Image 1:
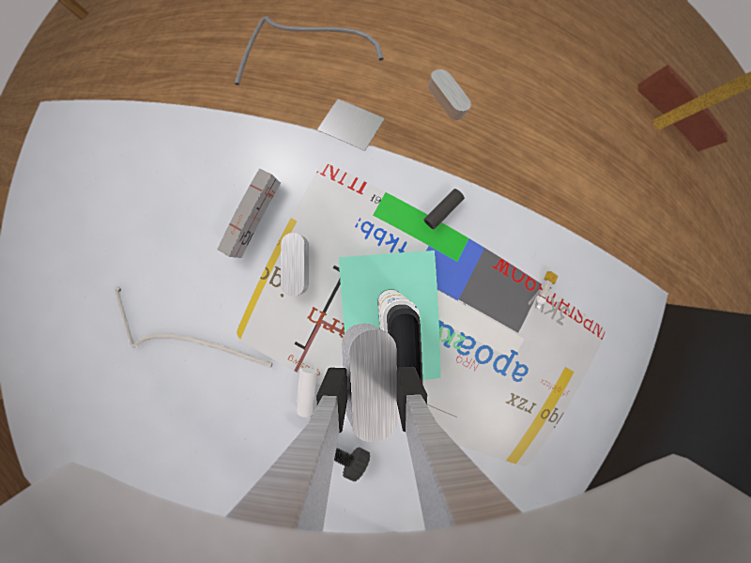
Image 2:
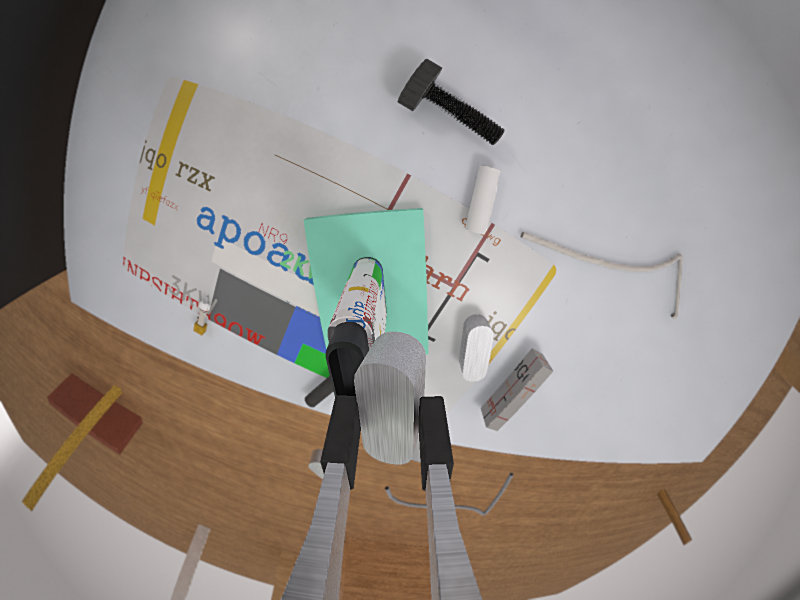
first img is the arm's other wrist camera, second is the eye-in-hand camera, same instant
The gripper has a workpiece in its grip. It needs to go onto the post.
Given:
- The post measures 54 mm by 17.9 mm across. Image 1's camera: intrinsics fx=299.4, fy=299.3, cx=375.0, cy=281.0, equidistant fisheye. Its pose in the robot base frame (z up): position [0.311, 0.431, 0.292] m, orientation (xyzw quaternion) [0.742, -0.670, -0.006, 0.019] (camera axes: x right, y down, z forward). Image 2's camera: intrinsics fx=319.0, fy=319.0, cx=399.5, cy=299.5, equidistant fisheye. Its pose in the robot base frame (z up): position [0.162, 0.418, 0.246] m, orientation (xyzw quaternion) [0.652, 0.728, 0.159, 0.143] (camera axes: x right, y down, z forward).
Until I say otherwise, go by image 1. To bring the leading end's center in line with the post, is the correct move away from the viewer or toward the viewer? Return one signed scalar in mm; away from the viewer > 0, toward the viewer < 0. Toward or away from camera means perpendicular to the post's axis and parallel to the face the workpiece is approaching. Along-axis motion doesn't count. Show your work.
Image 1: leading end at [363, 376], post at [406, 354]
Image 2: leading end at [399, 387], post at [350, 387]
Let g be the gap along the axis, d the offset away from image 1's camera, and s the offset to the right in image 1
s ≈ -25.2 mm
In image 1 it looks 2.1 mm out along the axis: 0.3 g + 0.93 d + 0.23 s = 2.1
In image 2 it looks -4.4 mm out along the axis: 0.66 g - 0.7 d + 0.28 s = -4.4
Solving: g = 9.7 mm, d = 5.4 mm
So: -5.4

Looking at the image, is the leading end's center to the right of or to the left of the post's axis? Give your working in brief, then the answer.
Leading end at [363, 376], post at [406, 354]
Gap along the axis ≈ 9.7 mm
Pushed straight on, it lands at [364, 370]
Its miss has a component of 44.2 px to the left
Scale that way ≈ 1.75 px/mm
Offset = 44.2 / 1.75 = 25.3 mm
So: Left

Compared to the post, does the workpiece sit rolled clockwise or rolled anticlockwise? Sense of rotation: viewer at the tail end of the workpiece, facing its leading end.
Clockwise

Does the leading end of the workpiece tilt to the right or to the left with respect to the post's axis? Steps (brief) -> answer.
Leading end at [363, 376]
20 mm back along its center line: [373, 388]
If it were straight, that would be at [363, 390]
The difference has a component of 10.7 px to the right
At about 2.08 px/mm, that's 10.7 / 2.08 = 5.1 mm
Its tail end leans asin(5.1 / 20) = 15° that way, so its leading end points to the left
So: Left

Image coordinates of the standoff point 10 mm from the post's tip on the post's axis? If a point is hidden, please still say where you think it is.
[408, 359]

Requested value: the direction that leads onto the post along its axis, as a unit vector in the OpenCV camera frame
[-0.02, -0.04, 1.00]

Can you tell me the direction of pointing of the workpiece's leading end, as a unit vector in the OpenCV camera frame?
[-0.27, -0.01, 0.96]

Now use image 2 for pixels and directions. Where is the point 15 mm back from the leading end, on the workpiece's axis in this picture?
[390, 410]

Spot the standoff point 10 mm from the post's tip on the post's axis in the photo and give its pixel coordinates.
[347, 401]

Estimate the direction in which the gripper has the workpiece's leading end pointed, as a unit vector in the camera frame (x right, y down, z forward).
[0.26, -0.43, 0.87]

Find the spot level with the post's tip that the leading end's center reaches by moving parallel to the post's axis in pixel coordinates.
[399, 374]

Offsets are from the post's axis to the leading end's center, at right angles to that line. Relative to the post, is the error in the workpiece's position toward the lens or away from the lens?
Toward the lens
